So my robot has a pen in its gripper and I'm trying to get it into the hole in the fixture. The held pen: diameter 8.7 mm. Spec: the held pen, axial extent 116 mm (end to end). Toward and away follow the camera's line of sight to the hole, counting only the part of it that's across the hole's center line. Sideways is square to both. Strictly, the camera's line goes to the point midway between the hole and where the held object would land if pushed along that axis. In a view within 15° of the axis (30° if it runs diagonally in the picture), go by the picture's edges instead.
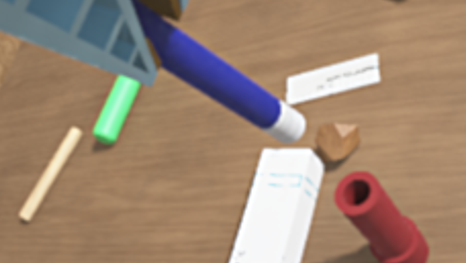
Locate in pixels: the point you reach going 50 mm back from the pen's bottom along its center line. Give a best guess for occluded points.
(162, 43)
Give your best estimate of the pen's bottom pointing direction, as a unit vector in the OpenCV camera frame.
[0.56, 0.34, 0.75]
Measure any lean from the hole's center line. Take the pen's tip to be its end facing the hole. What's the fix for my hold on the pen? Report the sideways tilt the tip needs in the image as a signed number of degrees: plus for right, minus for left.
-10°
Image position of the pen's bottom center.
(292, 129)
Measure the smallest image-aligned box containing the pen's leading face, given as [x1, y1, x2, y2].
[281, 117, 303, 141]
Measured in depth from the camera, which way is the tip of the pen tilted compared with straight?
Away from the camera
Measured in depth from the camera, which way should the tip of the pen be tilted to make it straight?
Toward the camera
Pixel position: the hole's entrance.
(356, 192)
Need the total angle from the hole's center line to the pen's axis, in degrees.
11°
